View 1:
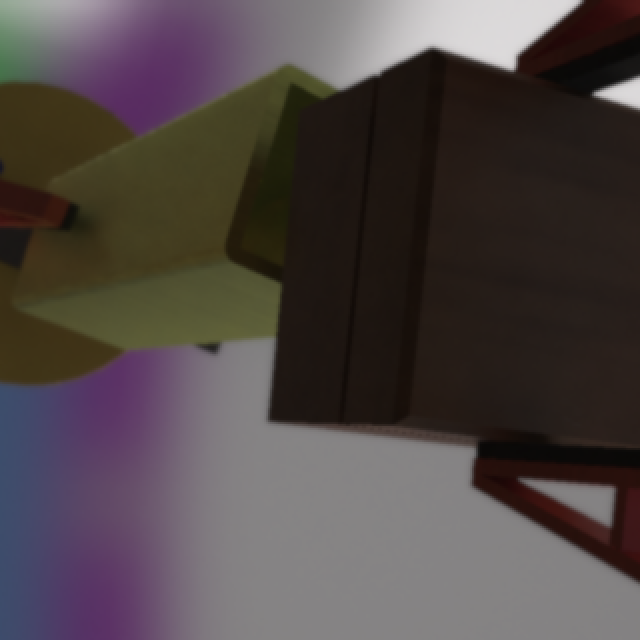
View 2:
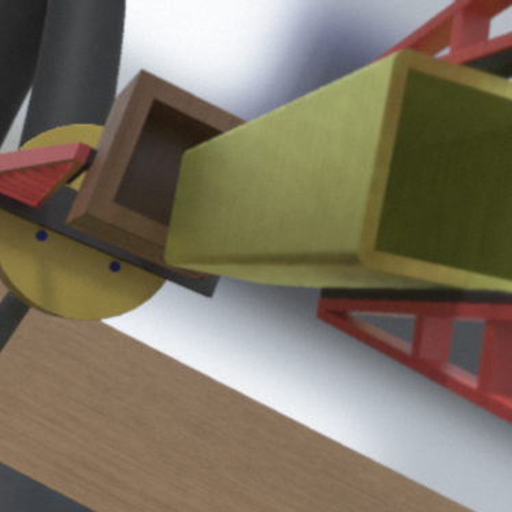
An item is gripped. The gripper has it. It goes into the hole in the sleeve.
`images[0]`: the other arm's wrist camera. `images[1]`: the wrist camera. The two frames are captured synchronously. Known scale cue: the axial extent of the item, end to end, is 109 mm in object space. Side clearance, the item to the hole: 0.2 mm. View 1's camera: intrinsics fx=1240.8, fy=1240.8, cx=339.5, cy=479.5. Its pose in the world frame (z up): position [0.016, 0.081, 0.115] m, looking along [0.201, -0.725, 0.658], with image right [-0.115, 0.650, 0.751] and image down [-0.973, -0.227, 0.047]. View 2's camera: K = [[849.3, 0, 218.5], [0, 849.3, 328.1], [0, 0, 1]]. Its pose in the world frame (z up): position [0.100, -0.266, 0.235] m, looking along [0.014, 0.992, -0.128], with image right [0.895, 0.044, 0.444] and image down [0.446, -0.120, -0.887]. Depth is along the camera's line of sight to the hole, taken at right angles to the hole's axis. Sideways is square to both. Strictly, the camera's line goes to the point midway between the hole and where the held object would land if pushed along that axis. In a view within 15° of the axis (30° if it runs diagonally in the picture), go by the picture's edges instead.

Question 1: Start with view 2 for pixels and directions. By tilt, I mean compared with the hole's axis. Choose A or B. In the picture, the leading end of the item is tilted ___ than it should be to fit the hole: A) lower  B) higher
B
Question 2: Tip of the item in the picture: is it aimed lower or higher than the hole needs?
higher
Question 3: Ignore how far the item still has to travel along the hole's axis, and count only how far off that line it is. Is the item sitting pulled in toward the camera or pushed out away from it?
Pushed out away from the camera, 3 mm.
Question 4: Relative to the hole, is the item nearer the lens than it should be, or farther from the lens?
Farther
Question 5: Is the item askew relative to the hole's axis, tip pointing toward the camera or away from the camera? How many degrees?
away, 2°
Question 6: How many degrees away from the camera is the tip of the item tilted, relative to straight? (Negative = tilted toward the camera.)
2°
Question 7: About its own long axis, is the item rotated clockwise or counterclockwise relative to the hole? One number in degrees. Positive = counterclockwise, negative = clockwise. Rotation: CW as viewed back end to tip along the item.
12
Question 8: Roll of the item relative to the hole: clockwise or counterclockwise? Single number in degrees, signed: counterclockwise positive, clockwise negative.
12
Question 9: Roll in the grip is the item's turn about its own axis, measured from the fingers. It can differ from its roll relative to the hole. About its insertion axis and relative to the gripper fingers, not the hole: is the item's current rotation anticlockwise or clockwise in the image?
clockwise
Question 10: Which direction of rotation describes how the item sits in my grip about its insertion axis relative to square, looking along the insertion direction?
Clockwise
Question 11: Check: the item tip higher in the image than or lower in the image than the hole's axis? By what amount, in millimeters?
lower, 15 mm
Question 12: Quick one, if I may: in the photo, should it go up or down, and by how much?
Up, 15 mm
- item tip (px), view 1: (338, 199)
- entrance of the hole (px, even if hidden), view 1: (415, 291)
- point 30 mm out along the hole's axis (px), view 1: (320, 306)
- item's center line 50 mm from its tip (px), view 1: (200, 237)
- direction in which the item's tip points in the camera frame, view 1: [0.50, 0.06, -0.86]
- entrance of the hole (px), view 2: (184, 173)
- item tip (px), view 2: (227, 218)
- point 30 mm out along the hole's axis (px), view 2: (219, 155)
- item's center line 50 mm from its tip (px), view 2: (303, 206)
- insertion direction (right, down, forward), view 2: [-0.32, -0.03, 0.95]
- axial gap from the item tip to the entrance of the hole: 10 mm
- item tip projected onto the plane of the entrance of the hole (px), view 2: (215, 221)
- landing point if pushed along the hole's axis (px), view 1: (373, 188)
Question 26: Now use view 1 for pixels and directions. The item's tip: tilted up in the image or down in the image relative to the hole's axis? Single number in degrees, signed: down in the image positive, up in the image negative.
1
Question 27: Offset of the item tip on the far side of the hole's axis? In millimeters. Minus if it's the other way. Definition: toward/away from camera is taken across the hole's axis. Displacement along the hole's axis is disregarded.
-3
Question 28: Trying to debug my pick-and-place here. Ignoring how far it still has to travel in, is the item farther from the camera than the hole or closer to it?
Closer
